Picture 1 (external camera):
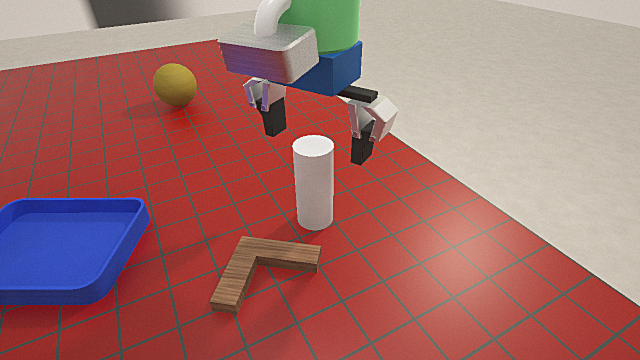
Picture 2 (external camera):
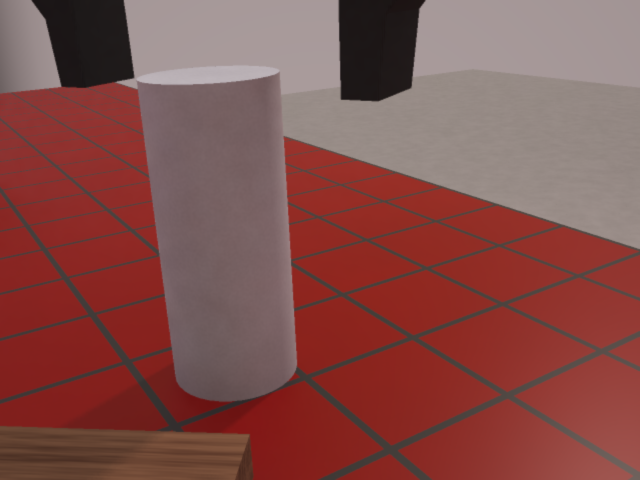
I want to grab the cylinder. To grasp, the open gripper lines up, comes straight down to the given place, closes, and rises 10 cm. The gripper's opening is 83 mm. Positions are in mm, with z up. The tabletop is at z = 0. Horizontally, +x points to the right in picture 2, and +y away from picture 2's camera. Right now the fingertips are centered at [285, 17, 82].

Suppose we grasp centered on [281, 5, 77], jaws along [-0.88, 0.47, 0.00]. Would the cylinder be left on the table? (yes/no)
no
